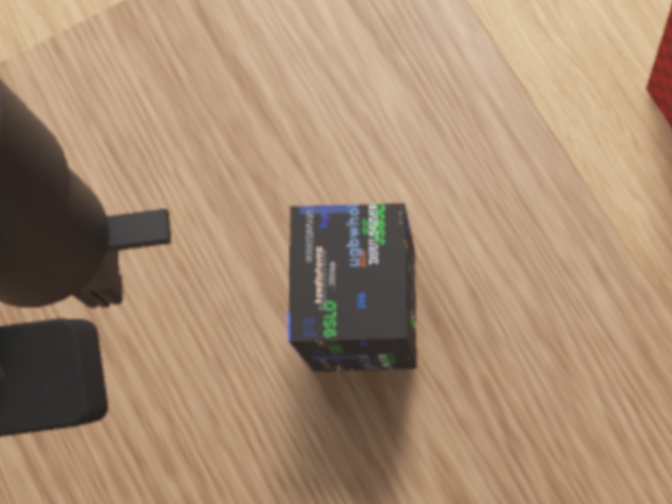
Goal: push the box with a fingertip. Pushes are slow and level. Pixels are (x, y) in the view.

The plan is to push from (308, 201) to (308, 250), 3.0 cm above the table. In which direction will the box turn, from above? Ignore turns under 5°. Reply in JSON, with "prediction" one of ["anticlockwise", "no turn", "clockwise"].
{"prediction": "anticlockwise"}
